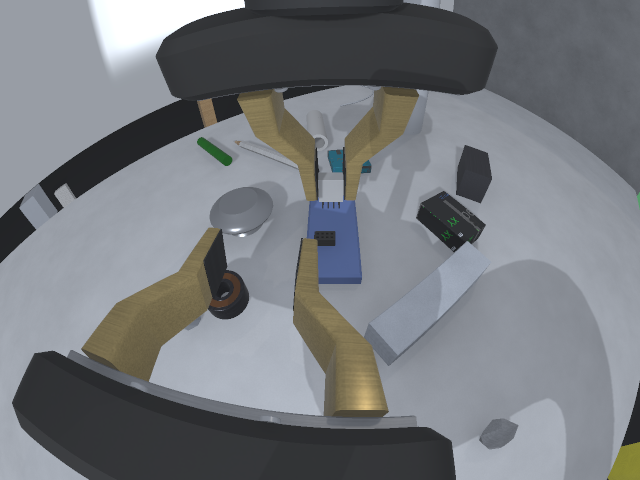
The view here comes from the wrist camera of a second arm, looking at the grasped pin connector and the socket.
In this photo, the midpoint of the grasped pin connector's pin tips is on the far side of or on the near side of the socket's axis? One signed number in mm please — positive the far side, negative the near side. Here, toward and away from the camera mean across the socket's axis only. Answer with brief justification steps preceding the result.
Bottom at x=331, y=206, socket at x=324, y=235
Gap along the axis ≈ 28.5 mm
Pushed straight in, it lands at x=330, y=235
Its miss has a component of 0.0 px to the near side
Scale that way ≈ 1.02 px/mm
Offset = 0.0 / 1.02 = 0.0 mm
Final answer: 0.0
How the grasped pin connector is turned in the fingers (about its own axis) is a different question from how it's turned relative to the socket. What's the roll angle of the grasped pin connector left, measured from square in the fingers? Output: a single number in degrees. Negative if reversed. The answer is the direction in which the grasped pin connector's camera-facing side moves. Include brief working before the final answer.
Across its bottom, its midline runs from x=322, y=206 to x=339, y=206
Square in the fingers, that would run from x=322, y=206 to x=339, y=206
So it's rolled about 0°
Final answer: 0
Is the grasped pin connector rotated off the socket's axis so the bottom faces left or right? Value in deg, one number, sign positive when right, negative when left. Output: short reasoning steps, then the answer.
Bottom at x=331, y=206
20 mm back along its center line: x=330, y=181
If it were straight, that would be at x=330, y=181
The difference has a component of 0.2 px left
At about 1.67 px/mm, that's 0.2 / 1.67 = 0.1 mm
Its rear end leans asin(0.1 / 20) = 0° that way
Final answer: 0
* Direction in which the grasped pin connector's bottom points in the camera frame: [0.04, 0.61, 0.79]
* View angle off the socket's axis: 42°
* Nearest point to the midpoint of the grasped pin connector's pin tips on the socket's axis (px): x=324, y=206
